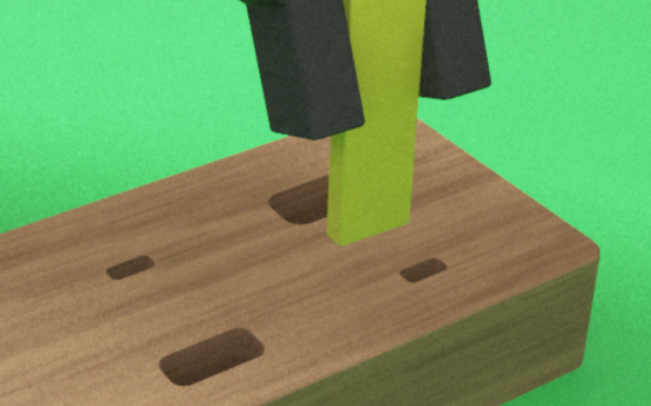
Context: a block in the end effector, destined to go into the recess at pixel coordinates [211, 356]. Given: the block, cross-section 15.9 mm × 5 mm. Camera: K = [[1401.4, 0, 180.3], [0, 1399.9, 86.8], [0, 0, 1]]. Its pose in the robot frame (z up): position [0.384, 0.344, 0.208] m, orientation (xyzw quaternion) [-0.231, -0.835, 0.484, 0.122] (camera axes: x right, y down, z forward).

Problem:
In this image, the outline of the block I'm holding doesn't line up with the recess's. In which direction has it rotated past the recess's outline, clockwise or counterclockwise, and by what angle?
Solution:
Clockwise, 2.7°.
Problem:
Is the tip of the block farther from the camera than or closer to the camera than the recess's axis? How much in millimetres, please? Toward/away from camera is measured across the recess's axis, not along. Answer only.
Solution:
11.4 mm farther
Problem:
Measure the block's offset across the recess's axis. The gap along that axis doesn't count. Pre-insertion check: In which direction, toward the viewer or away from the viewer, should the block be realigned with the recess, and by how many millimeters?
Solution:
Toward the viewer, 11.4 mm
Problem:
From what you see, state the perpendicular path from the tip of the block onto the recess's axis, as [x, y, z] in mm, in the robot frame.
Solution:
[30.2, -7.2, 0.0]
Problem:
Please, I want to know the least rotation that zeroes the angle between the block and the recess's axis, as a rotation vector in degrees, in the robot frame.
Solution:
[0, 0, 0]
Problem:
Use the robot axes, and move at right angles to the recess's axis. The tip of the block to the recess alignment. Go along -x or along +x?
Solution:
+x
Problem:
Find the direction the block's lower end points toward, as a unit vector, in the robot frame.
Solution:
[0.00, 0.00, -1.00]
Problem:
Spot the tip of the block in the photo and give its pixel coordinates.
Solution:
(368, 230)
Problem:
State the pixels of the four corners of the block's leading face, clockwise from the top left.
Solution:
(330, 237), (394, 215), (404, 224), (341, 246)
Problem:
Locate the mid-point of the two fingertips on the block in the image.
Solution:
(381, 109)
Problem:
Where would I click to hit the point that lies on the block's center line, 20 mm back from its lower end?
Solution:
(373, 141)
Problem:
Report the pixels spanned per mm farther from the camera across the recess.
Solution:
3.5
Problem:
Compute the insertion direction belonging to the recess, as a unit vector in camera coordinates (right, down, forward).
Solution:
[0.02, 0.87, 0.50]
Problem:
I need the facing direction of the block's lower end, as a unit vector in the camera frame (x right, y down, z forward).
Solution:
[0.02, 0.87, 0.50]
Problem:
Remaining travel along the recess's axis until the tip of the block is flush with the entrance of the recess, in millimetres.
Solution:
22.4 mm
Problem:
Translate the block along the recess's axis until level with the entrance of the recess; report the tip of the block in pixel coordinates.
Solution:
(362, 323)
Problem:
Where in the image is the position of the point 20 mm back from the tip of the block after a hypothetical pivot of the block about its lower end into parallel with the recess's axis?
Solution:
(373, 141)
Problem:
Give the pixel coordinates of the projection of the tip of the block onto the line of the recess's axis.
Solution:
(210, 262)
